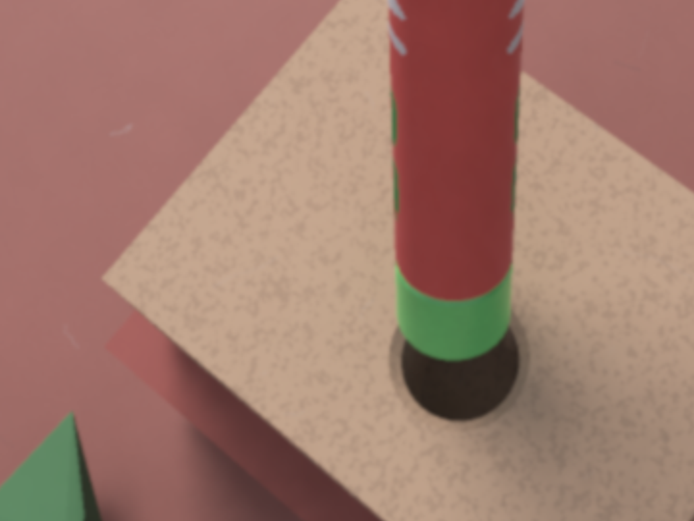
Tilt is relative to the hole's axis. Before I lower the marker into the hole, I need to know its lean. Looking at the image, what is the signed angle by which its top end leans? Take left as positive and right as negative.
-5.5°
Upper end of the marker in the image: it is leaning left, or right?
right
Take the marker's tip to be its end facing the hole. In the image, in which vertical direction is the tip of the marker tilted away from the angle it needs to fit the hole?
Down
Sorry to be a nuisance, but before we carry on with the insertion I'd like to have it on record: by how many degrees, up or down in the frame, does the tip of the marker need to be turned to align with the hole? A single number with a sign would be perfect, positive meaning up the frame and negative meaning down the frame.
+22.2°
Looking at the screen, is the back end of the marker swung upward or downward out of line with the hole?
upward
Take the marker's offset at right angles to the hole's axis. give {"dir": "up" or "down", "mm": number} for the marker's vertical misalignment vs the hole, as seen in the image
{"dir": "up", "mm": 3.8}
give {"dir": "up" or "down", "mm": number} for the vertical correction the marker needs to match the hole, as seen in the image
{"dir": "down", "mm": 3.8}
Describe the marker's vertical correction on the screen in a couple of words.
Move it down
